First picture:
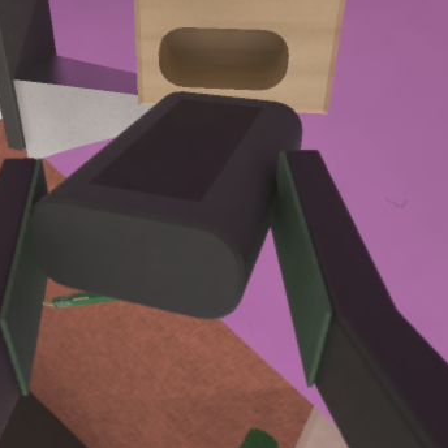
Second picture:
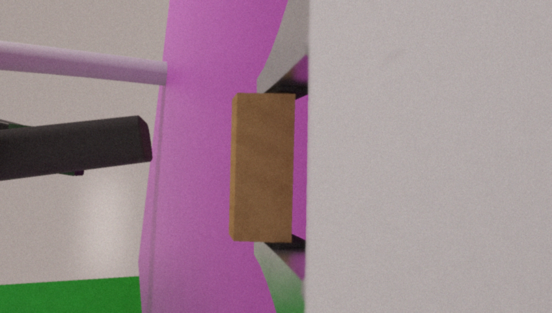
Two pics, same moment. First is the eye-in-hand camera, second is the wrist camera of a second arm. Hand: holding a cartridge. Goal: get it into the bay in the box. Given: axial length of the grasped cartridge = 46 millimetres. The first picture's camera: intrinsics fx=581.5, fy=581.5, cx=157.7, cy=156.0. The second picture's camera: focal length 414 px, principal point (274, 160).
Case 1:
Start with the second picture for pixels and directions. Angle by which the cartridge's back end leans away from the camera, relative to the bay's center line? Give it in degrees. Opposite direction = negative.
-13
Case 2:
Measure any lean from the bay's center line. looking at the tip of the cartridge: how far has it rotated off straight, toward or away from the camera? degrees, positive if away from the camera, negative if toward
+13°
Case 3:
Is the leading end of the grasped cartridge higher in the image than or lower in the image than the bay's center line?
higher
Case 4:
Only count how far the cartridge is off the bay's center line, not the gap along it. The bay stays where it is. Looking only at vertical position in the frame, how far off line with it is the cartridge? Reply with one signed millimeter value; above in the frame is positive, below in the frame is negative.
+1.6 mm
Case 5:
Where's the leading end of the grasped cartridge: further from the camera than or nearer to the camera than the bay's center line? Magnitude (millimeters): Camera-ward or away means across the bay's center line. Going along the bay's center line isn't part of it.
further, 2.2 mm
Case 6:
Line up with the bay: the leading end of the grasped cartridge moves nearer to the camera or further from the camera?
nearer
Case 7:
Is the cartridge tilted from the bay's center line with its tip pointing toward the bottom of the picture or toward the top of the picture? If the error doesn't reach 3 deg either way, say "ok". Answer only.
up
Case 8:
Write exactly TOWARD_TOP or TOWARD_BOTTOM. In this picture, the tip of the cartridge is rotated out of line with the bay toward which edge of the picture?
TOWARD_TOP
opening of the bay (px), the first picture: (222, 59)
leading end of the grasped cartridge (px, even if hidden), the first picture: (227, 128)
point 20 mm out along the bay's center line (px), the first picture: (217, 99)
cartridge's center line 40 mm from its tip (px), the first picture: (147, 234)
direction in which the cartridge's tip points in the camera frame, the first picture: [0.35, -0.37, 0.86]
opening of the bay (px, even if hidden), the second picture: (238, 147)
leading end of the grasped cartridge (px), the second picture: (146, 139)
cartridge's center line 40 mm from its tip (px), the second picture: (2, 156)
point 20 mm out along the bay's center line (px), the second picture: (172, 145)
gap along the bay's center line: 28.5 mm
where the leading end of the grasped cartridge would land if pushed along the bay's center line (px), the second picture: (239, 142)
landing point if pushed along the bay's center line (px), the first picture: (231, 66)
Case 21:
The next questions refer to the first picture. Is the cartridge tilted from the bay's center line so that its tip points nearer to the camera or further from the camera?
further
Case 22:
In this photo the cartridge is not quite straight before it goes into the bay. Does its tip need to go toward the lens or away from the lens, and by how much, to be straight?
Toward the lens, 9°
